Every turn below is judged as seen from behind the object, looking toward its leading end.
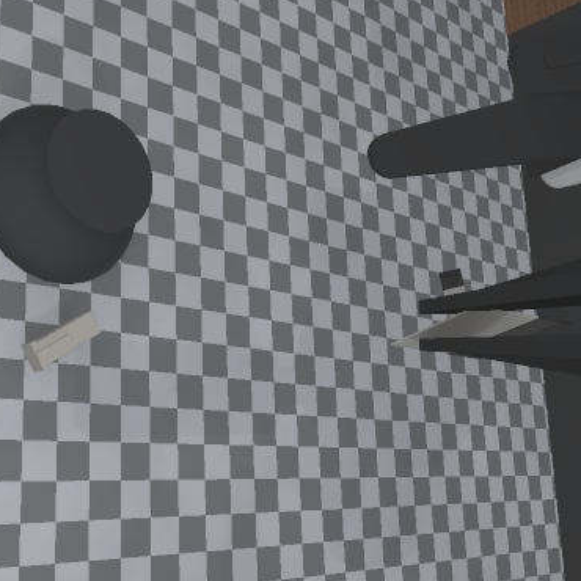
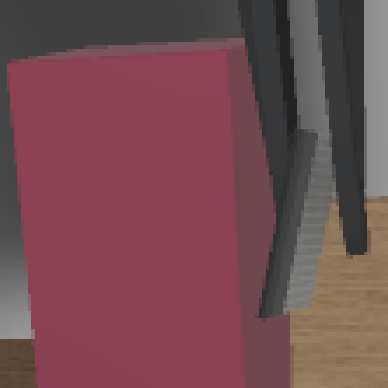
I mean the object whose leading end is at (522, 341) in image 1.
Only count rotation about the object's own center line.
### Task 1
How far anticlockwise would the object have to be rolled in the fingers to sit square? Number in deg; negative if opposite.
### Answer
-20

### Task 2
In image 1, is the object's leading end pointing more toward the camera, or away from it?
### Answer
Away
